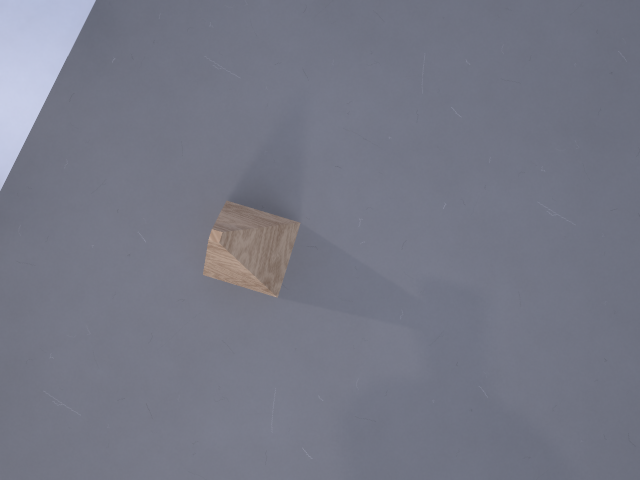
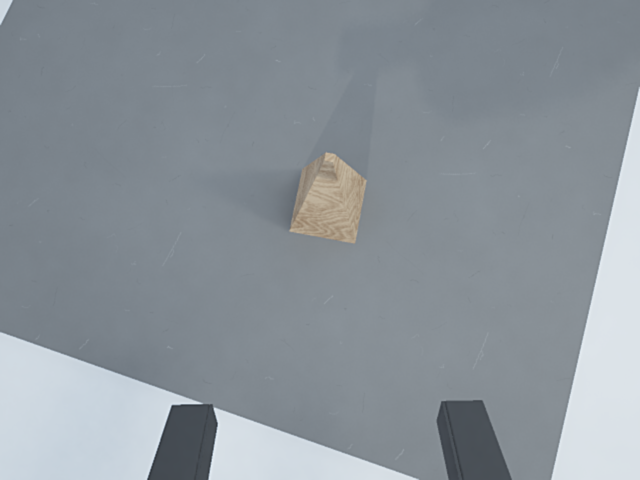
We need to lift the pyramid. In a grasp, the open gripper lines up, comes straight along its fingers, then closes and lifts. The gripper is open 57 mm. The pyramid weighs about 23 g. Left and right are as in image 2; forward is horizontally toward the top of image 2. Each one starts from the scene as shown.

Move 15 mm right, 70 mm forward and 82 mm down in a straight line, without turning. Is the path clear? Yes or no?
Yes

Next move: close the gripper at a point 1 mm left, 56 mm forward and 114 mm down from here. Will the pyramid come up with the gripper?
No

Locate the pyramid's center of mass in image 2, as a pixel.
(328, 195)

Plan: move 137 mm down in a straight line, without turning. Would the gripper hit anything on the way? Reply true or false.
true

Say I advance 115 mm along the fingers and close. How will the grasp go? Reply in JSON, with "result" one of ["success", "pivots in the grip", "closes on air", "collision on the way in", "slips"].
{"result": "success"}

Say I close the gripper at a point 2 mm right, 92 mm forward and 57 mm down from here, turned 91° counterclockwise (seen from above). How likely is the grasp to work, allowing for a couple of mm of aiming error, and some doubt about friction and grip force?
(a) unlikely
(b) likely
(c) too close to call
c

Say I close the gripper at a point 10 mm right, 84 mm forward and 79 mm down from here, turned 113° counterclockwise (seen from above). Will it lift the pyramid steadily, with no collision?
No

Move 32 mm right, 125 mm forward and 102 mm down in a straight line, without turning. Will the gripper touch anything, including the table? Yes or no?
Yes

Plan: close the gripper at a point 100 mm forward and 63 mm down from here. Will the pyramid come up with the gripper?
Yes

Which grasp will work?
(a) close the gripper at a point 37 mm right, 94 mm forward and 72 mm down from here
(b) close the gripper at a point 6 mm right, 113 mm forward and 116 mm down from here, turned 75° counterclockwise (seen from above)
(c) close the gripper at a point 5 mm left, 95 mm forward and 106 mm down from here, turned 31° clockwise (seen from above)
(c)

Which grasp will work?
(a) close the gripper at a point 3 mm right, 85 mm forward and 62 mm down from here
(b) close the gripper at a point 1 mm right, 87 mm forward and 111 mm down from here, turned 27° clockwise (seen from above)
(b)

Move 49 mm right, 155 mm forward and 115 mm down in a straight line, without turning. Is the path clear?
No.
